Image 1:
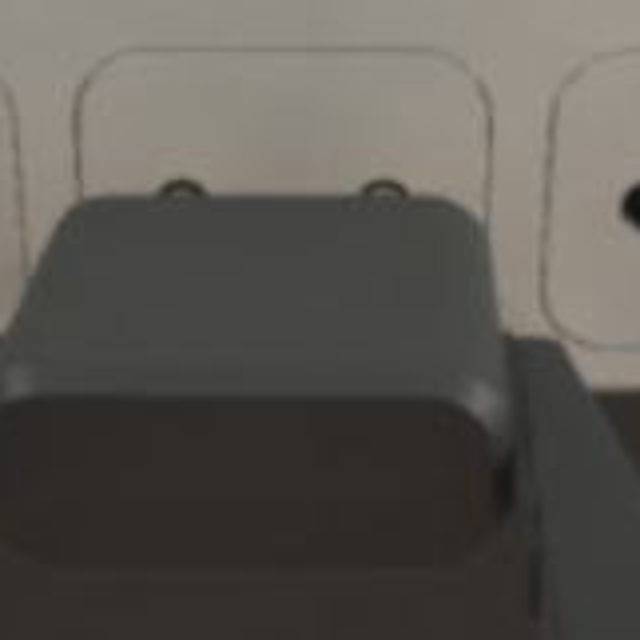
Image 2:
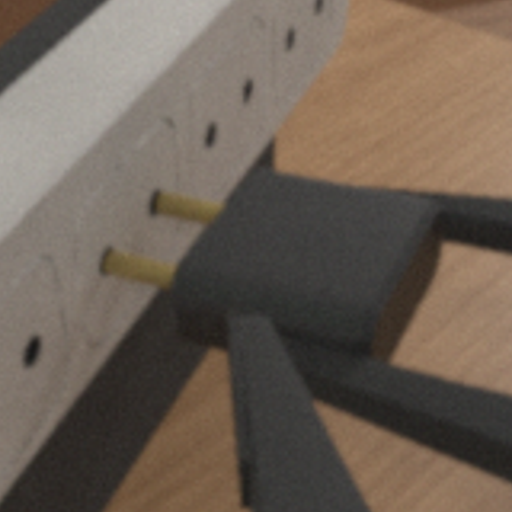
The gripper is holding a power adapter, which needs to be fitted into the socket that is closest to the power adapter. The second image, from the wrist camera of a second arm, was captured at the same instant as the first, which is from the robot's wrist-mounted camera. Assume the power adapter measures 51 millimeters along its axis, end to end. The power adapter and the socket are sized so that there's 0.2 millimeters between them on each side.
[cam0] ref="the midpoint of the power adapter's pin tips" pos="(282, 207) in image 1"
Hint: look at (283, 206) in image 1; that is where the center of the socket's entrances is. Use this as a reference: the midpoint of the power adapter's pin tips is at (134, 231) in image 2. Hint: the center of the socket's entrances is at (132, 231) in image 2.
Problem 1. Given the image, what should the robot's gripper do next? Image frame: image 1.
Tilt the power adapter's rear end 2° right and 3° farther from the camera, pivoting on its leading end. Then push it straight in.
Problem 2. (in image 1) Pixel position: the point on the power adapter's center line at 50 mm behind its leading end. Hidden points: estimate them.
(237, 475)
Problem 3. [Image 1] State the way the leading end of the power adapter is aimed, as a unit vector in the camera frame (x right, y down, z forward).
[0.00, -0.36, 0.93]
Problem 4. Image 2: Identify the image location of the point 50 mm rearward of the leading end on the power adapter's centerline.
(402, 291)
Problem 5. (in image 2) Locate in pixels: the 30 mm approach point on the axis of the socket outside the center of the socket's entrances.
(288, 269)
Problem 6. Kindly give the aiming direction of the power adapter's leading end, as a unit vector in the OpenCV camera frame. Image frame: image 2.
[-0.88, -0.19, 0.43]
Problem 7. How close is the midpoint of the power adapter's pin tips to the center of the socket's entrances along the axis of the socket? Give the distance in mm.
0.6 mm
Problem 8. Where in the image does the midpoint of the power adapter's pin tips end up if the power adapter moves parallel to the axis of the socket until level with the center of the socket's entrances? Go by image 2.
(131, 230)
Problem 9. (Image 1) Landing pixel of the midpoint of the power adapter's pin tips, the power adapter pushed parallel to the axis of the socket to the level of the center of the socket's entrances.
(282, 204)
